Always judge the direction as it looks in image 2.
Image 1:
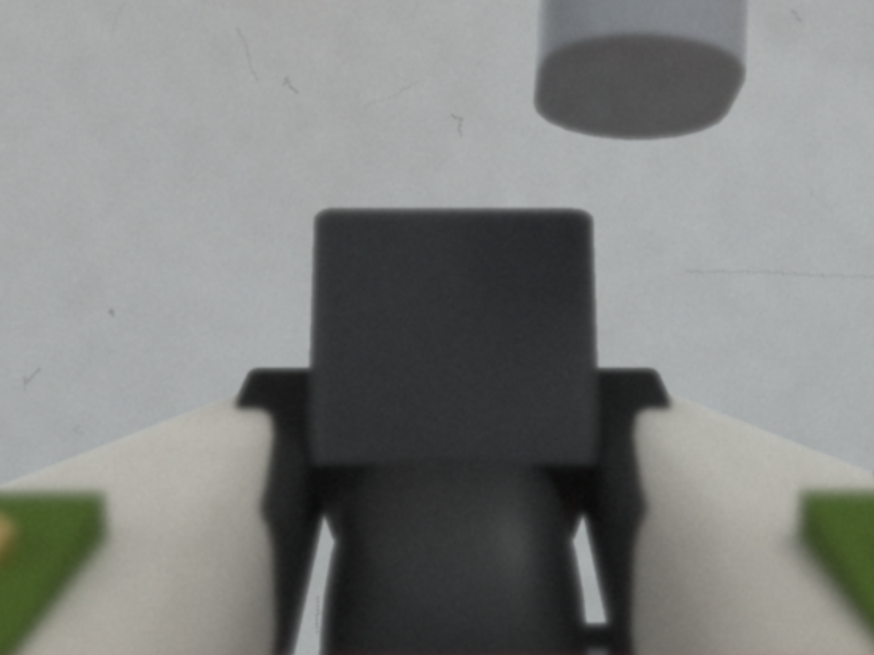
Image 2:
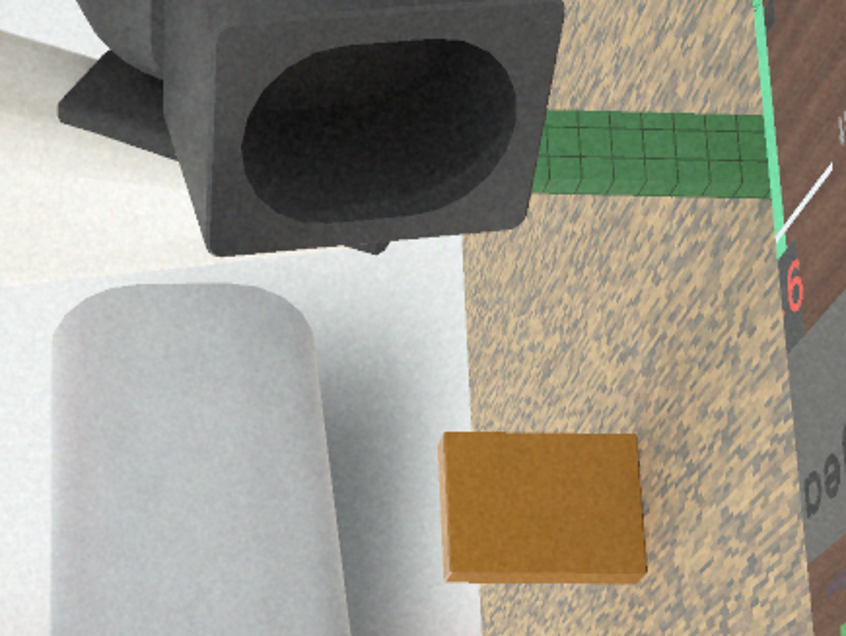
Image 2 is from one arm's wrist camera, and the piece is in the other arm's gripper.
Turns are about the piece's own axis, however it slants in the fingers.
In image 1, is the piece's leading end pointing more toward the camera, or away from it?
Away
